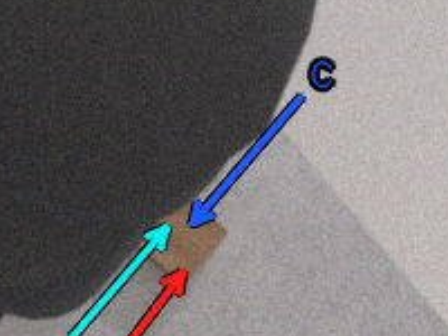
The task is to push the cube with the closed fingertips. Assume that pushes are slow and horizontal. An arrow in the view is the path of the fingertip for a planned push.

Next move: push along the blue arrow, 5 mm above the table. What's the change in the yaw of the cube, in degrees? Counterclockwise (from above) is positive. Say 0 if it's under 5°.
0
